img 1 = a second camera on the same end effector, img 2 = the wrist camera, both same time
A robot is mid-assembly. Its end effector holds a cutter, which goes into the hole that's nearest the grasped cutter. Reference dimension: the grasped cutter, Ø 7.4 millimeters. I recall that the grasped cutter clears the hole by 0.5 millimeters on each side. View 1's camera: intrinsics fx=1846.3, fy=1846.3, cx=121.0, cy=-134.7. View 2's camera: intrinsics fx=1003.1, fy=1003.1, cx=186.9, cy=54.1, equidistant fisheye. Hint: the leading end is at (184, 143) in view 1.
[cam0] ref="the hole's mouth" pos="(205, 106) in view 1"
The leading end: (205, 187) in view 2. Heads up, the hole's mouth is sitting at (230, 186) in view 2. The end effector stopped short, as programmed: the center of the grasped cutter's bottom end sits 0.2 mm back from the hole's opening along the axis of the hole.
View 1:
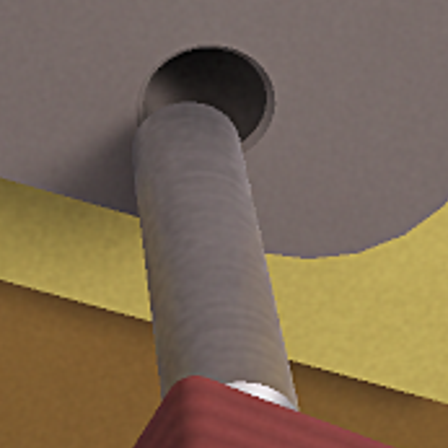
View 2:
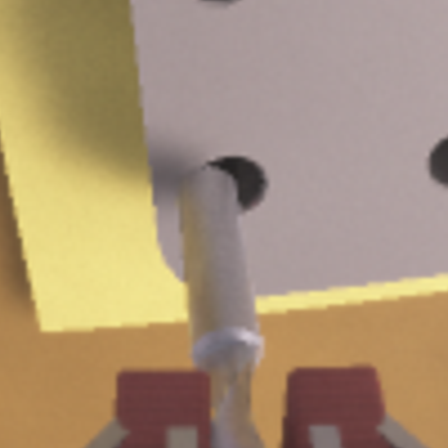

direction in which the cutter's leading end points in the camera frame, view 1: [-0.06, -0.41, 0.91]
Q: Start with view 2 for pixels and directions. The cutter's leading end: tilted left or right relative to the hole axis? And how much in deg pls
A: 0 degrees
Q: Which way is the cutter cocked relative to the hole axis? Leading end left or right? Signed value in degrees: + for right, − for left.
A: 0
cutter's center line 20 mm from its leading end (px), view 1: (216, 330)
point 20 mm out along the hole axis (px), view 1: (241, 289)
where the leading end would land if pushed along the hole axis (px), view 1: (184, 141)
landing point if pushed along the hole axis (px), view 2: (205, 186)
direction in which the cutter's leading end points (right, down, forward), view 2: [-0.06, -0.48, 0.88]
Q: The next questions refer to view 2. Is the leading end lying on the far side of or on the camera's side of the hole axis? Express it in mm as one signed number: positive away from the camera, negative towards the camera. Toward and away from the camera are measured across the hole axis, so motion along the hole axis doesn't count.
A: -0.5
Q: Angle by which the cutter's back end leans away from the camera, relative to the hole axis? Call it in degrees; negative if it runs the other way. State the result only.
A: 0
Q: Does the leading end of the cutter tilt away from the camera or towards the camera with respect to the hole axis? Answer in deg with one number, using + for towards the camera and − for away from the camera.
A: 0
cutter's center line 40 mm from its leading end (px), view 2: (237, 435)
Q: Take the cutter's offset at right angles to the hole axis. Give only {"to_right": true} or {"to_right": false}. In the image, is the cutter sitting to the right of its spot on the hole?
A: {"to_right": false}
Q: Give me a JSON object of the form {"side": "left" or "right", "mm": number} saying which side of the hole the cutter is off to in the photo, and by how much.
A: {"side": "left", "mm": 3.1}
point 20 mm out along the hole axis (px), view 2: (247, 293)
